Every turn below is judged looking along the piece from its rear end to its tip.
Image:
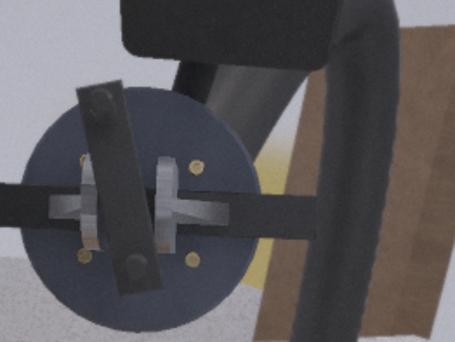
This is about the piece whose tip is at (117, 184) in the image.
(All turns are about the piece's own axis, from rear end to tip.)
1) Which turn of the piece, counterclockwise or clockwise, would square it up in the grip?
counterclockwise
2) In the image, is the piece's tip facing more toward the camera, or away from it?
toward
